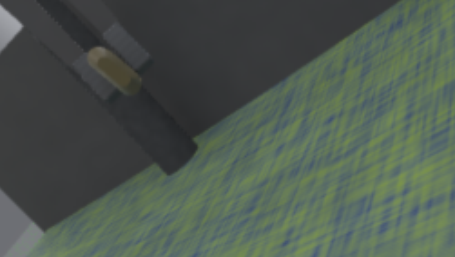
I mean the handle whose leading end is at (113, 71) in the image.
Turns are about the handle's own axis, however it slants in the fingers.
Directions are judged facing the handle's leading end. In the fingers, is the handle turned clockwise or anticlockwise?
anticlockwise

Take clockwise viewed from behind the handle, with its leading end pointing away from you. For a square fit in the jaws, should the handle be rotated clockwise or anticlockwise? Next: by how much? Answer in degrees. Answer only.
anticlockwise, 6.6°

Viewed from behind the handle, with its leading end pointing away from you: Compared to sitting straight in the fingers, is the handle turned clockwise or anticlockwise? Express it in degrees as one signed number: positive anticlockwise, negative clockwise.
-6.6
